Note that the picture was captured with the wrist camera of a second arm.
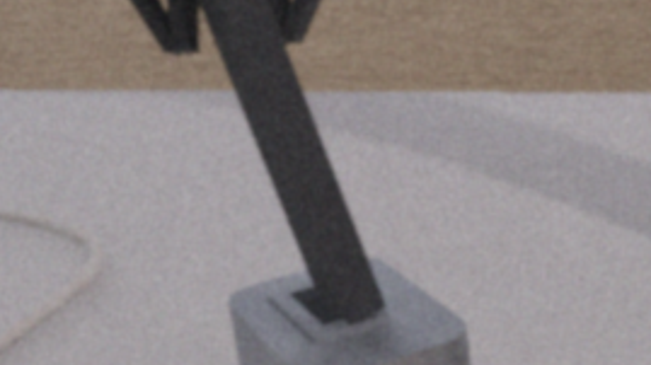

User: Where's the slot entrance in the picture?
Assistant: (326,302)
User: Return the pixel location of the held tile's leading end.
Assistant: (351,300)
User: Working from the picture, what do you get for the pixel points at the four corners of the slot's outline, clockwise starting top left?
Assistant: (288,293), (328,281), (366,312), (323,325)
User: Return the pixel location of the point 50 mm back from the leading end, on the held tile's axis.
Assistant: (247,39)
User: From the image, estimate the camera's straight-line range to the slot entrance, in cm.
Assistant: 27.3 cm
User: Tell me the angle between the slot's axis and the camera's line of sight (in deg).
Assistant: 68 deg
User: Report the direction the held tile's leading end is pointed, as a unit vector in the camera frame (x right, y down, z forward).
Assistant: [0.30, 0.89, 0.35]
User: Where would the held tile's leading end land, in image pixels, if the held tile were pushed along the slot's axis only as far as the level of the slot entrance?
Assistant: (351,306)
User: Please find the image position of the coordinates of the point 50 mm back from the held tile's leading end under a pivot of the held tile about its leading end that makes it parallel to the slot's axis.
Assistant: (309,18)
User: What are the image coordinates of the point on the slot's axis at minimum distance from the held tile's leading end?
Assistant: (325,297)
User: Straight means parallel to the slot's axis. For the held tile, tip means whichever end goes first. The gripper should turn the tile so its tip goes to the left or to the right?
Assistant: So the tip goes to the left.
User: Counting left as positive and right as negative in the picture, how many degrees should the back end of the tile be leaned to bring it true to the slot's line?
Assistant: -12°
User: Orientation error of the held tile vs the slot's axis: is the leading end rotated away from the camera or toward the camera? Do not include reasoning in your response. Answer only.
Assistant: Away
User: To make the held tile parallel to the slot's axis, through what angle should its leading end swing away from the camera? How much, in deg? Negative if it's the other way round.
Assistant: -4
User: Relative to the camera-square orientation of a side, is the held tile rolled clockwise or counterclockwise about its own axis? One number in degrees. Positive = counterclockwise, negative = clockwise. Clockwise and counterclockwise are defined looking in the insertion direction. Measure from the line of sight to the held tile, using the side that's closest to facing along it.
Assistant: 12
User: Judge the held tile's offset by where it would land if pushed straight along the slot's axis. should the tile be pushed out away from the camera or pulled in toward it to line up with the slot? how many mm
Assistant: pushed out away from the camera, 3.2 mm
